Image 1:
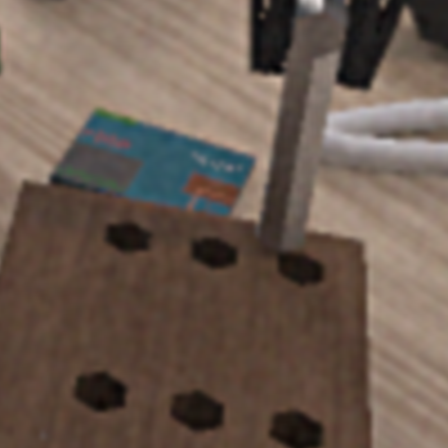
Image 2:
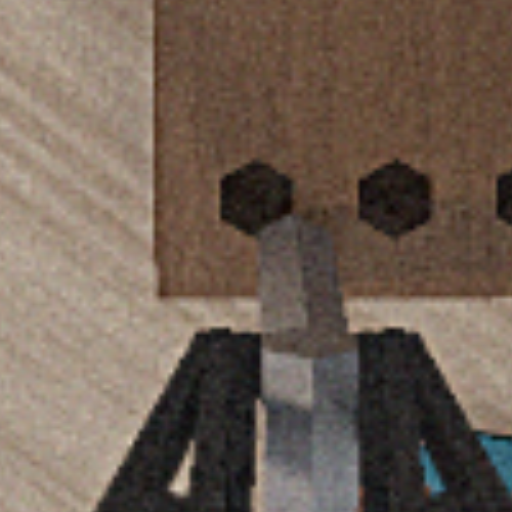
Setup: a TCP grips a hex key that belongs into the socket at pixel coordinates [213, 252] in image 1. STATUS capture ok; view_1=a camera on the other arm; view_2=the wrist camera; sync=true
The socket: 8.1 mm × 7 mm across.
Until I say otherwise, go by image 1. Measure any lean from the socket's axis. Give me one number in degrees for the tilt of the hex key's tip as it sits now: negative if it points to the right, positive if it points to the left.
-2°

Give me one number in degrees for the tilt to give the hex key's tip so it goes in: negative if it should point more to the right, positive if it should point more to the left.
+2°

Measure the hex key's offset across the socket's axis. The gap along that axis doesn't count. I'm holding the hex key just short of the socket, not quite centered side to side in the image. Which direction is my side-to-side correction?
Leftward.

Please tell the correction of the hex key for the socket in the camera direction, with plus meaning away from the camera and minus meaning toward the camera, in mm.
-5.5 mm
